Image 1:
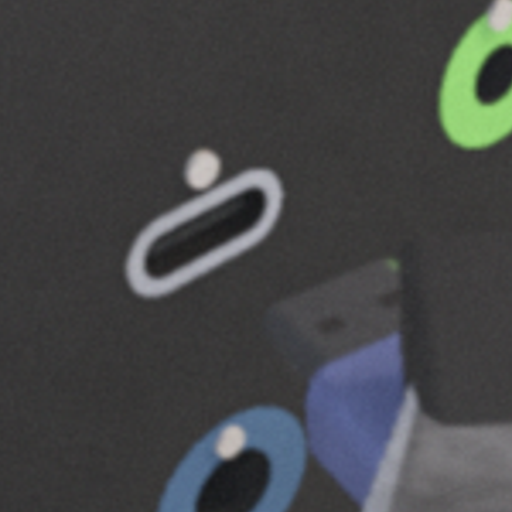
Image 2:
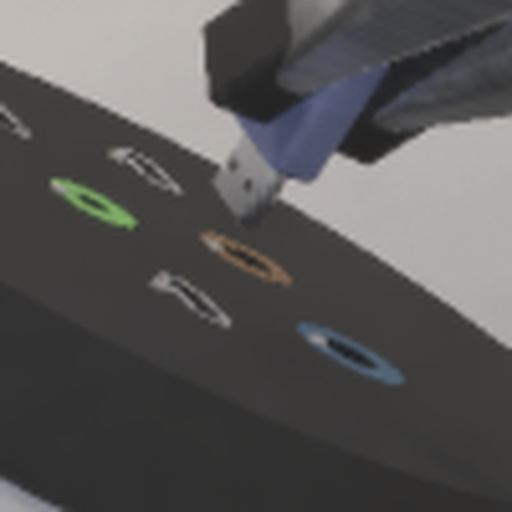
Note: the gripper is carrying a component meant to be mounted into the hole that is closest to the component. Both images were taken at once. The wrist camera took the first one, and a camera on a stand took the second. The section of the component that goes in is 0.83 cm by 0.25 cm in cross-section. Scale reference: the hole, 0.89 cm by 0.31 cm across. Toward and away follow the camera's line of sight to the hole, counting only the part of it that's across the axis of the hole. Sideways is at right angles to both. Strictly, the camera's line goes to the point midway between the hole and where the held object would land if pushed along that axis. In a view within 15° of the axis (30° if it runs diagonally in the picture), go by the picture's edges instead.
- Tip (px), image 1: (327, 297)
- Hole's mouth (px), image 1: (206, 232)
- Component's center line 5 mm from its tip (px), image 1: (381, 349)
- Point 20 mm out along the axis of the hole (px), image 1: (462, 410)
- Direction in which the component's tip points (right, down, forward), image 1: [-0.49, -0.50, 0.71]
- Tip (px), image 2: (233, 206)
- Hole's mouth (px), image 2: (194, 299)
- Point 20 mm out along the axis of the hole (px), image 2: (290, 120)
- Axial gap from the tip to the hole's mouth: 10 mm
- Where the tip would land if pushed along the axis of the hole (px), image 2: (185, 295)
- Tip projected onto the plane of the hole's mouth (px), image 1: (207, 215)
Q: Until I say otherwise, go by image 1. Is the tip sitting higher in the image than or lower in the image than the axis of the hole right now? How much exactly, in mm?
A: Higher, 1 mm
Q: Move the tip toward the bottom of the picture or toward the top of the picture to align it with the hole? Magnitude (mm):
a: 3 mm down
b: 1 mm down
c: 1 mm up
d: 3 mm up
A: b
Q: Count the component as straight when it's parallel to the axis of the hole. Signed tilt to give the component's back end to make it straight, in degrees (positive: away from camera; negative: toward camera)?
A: +6°
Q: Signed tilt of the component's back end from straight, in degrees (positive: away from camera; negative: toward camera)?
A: -6°
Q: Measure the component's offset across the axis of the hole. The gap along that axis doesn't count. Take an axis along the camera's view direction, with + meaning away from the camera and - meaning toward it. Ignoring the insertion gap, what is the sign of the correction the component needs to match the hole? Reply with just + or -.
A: +
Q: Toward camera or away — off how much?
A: 1 mm toward the camera.
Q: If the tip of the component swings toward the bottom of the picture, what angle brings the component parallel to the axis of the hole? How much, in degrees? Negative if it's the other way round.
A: 7
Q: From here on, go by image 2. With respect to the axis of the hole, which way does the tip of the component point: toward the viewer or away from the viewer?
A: Away
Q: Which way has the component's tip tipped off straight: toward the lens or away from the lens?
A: Away from the lens, by 8°.
